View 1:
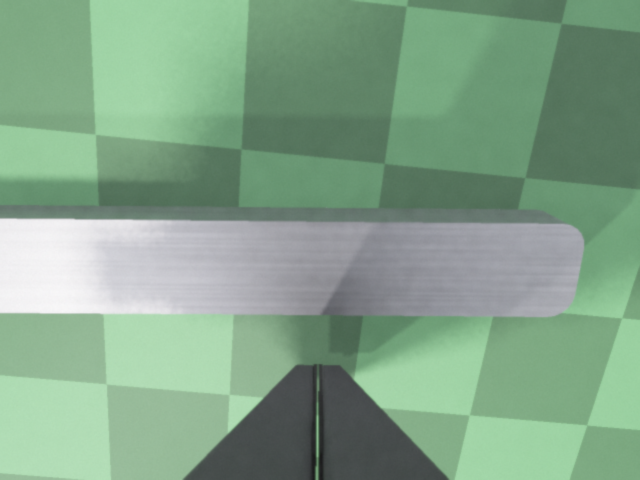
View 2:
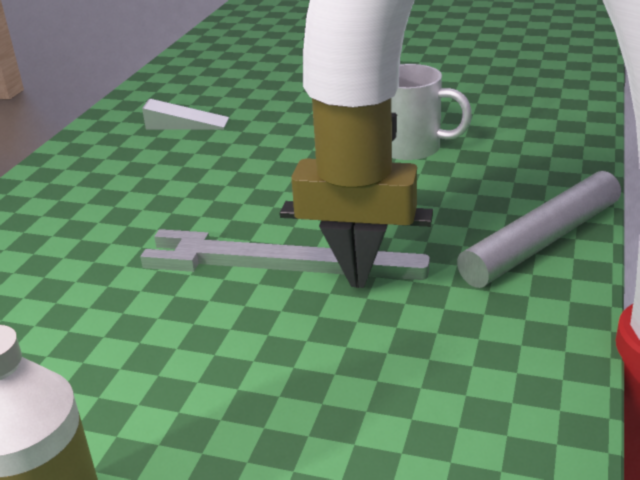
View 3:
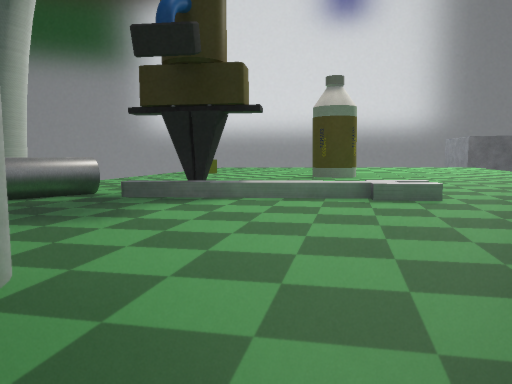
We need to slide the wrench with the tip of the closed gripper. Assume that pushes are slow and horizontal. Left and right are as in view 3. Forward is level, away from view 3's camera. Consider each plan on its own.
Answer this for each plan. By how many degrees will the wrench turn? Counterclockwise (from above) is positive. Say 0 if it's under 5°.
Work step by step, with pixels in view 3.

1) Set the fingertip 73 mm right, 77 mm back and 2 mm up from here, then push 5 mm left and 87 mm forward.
Center of mass: (285, 189)
Path: (277, 190) to (267, 183)
Looking along the push, its line passes 10 mm left of the center of mass.
Pushing on the left turns it clockwise.
Answer: -19

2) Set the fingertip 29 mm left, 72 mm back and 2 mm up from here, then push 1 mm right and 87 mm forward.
Center of mass: (285, 189)
Path: (147, 191) to (171, 183)
Looking along the push, its line passes 110 mm left of the center of mass.
Pushing on the left turns it clockwise.
Answer: -20
